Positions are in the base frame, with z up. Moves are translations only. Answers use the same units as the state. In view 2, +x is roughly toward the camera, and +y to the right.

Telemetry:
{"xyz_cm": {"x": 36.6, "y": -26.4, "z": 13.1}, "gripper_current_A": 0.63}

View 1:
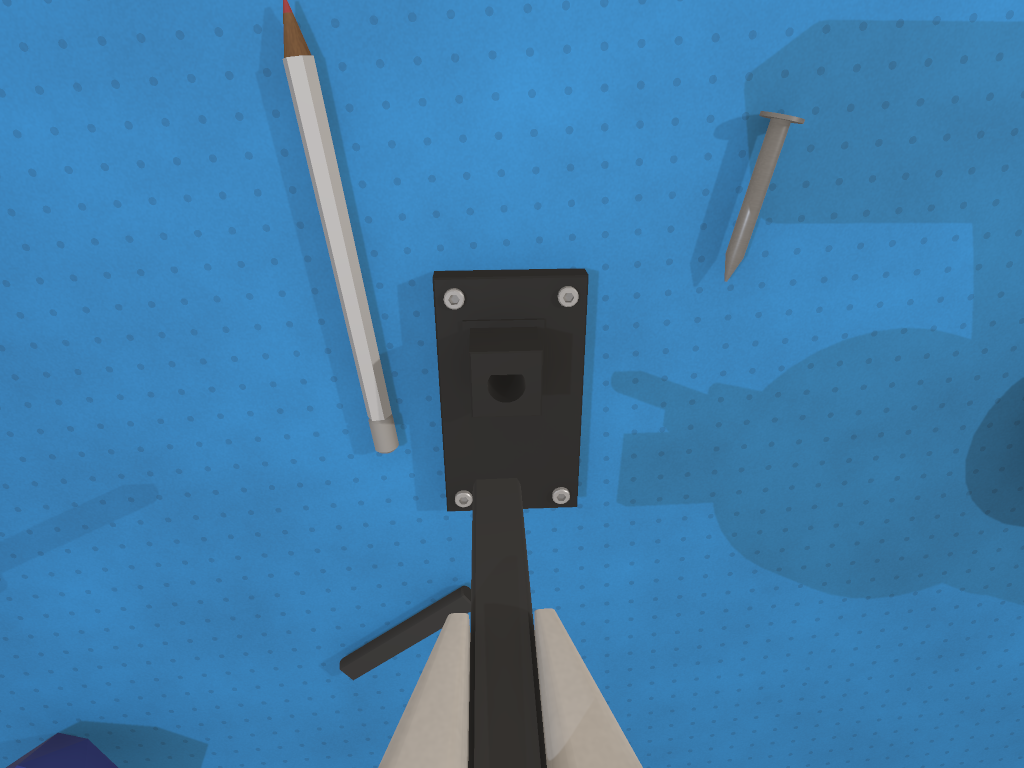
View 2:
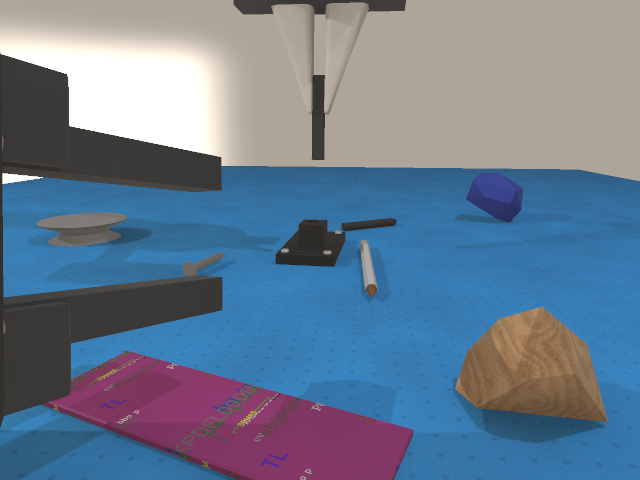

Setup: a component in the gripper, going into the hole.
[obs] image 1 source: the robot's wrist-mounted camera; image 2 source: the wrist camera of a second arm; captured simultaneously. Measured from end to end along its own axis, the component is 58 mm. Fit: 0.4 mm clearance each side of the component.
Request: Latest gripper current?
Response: 0.63 A
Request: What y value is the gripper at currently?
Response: -26.4 cm
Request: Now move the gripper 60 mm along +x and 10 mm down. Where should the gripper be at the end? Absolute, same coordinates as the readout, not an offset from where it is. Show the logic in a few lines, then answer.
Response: Now at {"x": 36.6, "y": -26.4, "z": 13.1}
Move by {"x": 6.0, "y": 0.0, "z": -1.0}
x: 36.6 + 6.0 = 42.6
y: -26.4 + 0.0 = -26.4
z: 13.1 - 1.0 = 12.1
=> {"x": 42.6, "y": -26.4, "z": 12.1}
